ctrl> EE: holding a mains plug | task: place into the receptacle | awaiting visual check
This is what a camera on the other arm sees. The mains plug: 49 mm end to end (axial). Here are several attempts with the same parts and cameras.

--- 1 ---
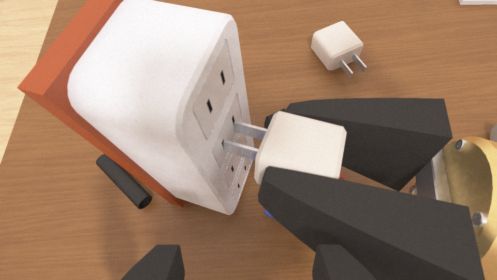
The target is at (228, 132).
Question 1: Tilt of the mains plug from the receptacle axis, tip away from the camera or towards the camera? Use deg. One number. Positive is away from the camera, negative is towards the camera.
0
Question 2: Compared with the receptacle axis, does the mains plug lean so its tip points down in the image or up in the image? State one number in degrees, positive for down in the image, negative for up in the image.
0
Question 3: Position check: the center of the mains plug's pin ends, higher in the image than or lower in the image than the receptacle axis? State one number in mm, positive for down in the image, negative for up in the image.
1.4

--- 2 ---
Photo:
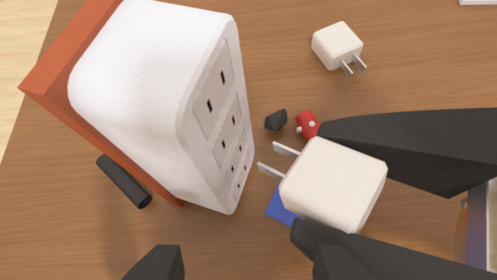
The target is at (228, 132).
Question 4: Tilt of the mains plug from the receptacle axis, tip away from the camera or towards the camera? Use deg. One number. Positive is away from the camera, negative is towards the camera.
20
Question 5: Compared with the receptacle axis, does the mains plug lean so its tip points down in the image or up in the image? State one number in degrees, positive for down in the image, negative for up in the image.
-8
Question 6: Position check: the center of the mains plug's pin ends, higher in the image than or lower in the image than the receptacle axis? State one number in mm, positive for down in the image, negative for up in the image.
5.7

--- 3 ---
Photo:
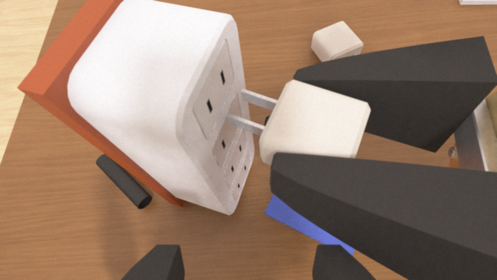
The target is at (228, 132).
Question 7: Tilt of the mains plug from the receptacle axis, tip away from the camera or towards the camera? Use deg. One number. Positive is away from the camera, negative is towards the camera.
3
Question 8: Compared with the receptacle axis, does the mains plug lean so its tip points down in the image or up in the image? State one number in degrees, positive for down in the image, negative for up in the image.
-5
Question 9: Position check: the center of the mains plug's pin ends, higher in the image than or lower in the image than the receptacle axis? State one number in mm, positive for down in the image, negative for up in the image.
-11.5

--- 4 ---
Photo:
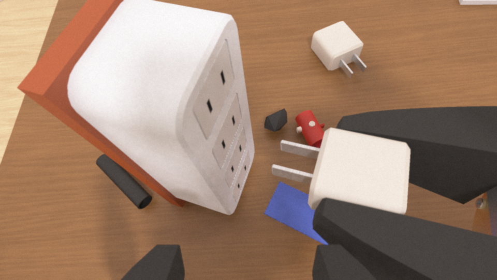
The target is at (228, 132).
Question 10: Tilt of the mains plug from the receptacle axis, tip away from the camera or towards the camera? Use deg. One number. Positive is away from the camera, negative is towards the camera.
5
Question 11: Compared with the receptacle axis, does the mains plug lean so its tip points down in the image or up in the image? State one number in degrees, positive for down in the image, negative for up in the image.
2
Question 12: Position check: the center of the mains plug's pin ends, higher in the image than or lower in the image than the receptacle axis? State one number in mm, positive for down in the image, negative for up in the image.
4.8

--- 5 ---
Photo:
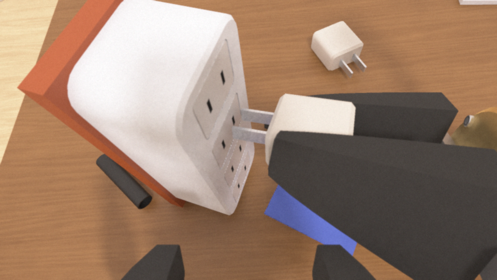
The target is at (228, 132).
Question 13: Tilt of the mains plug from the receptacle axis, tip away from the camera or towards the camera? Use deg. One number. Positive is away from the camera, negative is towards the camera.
3
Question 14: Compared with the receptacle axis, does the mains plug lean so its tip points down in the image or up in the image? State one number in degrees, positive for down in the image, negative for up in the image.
5
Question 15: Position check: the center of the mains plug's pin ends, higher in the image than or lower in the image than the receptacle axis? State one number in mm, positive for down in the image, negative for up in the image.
-5.1

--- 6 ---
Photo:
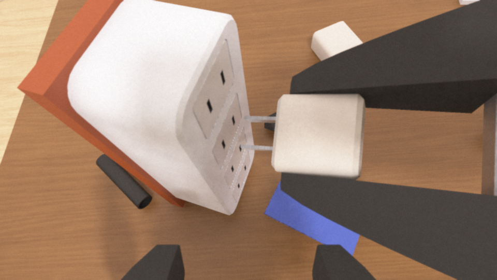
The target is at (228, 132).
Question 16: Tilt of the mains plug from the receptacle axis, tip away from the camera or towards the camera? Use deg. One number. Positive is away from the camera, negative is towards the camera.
13
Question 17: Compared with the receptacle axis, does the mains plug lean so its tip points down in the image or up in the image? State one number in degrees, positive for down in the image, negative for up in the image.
11
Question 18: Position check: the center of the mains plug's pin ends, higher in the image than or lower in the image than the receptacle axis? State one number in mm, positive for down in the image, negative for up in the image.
-1.7

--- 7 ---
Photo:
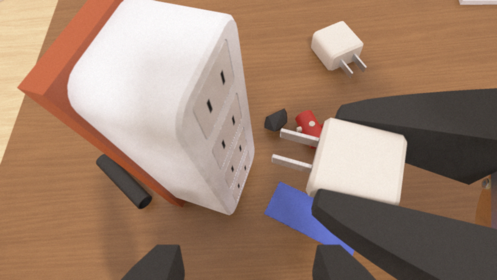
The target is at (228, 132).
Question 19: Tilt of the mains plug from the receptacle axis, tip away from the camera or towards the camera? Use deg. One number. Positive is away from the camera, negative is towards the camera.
0
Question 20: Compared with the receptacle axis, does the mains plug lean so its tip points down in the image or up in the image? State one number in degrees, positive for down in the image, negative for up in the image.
0
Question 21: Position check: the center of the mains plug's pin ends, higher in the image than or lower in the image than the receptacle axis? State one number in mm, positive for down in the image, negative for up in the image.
0.0

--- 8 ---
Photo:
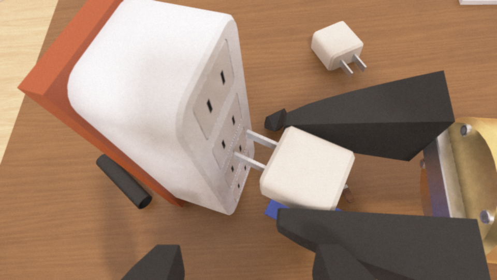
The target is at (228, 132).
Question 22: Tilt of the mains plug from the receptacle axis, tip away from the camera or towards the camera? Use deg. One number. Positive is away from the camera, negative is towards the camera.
2
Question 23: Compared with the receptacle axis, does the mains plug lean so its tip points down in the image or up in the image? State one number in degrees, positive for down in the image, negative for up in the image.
-9
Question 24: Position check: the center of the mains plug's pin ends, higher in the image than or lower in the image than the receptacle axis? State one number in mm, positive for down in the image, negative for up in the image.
3.7
